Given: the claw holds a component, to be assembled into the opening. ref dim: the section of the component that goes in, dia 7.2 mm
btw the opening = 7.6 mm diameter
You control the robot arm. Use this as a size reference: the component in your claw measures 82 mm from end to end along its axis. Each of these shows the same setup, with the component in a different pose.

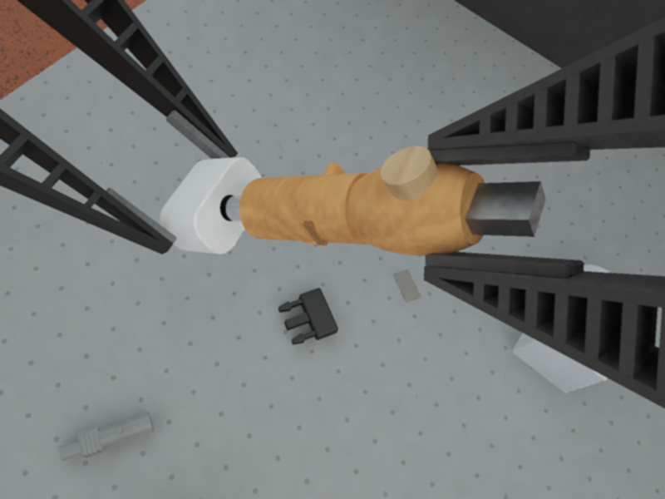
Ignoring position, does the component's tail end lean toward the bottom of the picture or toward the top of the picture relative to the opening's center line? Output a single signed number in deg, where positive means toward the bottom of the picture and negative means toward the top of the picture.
-1
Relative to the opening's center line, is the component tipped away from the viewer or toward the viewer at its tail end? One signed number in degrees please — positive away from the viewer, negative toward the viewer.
0
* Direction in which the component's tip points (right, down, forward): [-0.79, -0.05, 0.62]

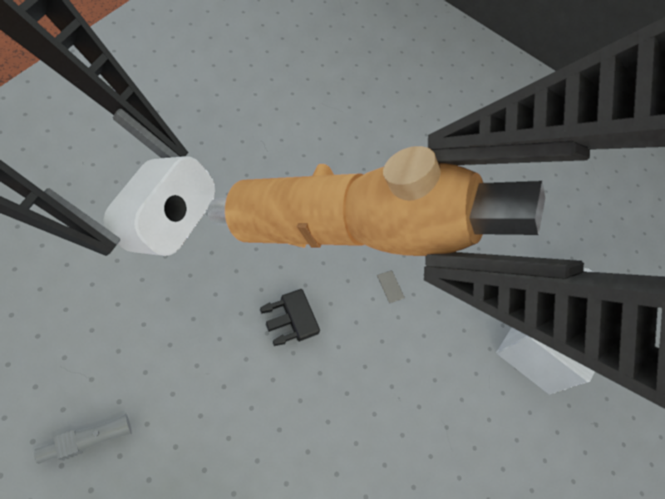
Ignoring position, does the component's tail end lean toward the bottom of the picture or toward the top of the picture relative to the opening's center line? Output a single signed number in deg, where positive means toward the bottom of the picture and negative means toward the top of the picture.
-2
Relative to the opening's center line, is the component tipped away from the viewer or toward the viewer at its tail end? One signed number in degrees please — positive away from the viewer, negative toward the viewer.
6
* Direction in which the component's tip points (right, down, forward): [-0.85, -0.03, 0.53]

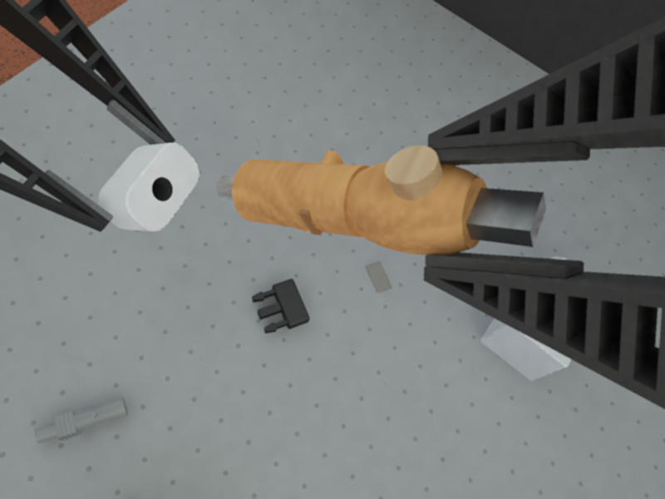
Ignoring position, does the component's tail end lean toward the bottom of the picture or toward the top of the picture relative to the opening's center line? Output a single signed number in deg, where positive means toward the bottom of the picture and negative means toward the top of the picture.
5
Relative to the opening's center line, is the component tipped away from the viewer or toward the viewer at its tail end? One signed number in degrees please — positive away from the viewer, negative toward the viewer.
3
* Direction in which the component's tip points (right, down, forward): [-0.82, -0.14, 0.56]

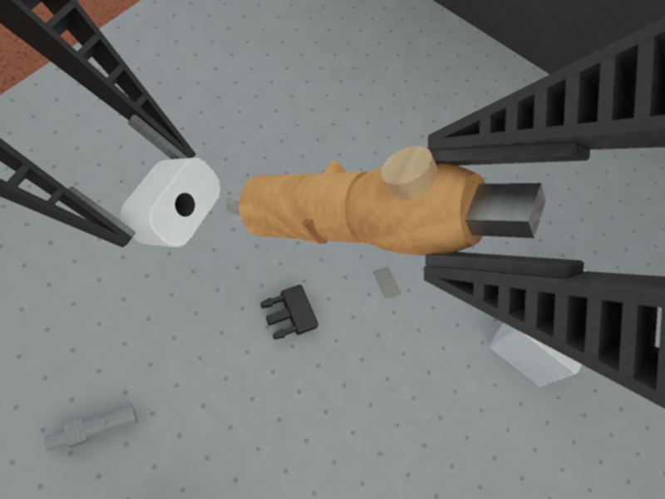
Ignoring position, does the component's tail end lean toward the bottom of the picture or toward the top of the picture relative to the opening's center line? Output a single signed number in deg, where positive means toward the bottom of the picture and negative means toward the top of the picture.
0
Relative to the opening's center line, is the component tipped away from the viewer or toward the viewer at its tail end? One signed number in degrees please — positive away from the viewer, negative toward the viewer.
0
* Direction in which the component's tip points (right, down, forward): [-0.79, -0.06, 0.61]

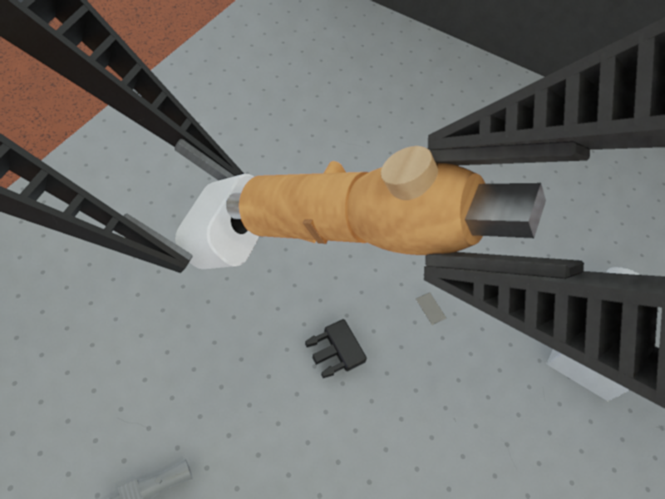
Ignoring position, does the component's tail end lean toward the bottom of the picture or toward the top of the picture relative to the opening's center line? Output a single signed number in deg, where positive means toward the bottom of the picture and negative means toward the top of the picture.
8
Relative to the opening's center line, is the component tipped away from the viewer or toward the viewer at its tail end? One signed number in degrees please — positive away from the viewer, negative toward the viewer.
1
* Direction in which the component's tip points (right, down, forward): [-0.79, -0.06, 0.61]
